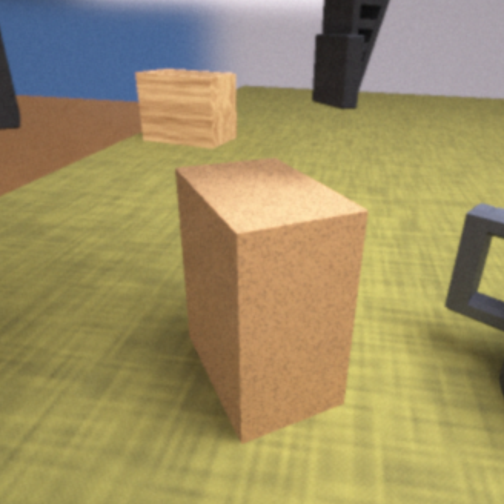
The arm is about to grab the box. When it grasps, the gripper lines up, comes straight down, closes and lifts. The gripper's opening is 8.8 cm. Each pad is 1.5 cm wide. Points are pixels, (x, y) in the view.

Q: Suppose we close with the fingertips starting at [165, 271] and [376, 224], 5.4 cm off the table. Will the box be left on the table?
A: No.
